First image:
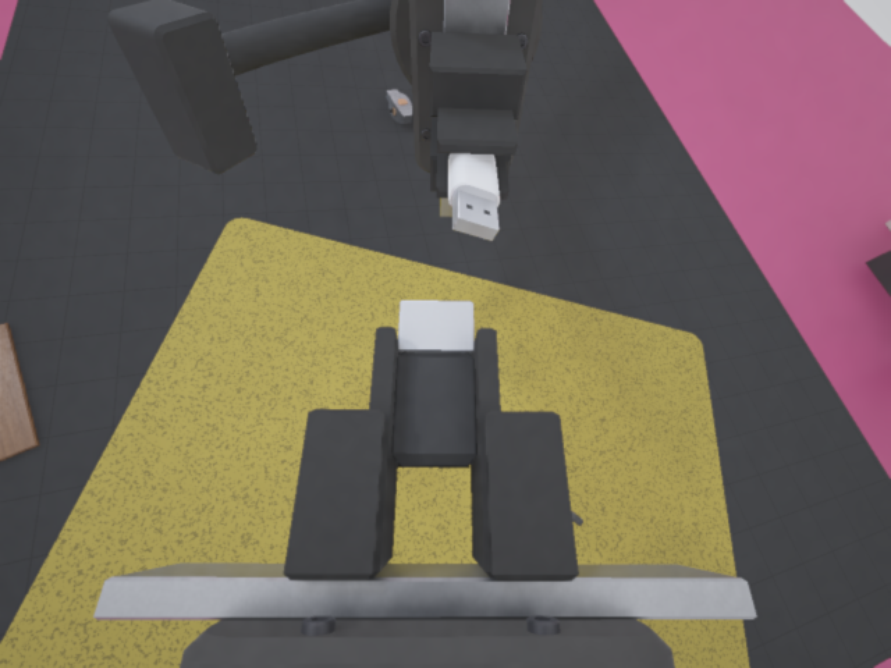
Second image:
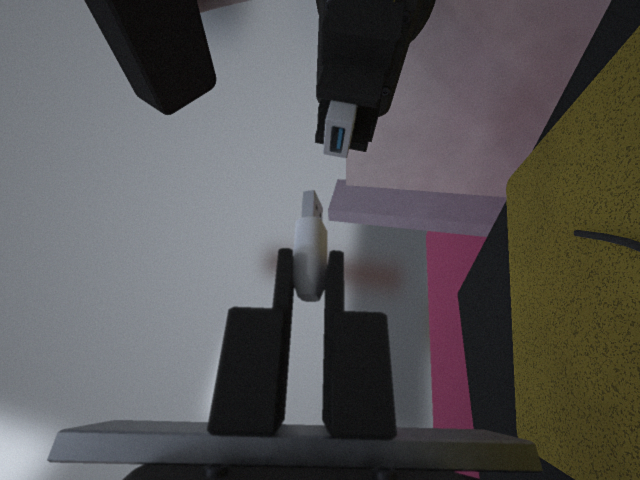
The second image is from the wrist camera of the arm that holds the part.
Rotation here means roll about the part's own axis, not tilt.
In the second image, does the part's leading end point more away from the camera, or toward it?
away

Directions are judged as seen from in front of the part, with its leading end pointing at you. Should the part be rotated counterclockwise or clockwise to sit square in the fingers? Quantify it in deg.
18.3 degrees counterclockwise
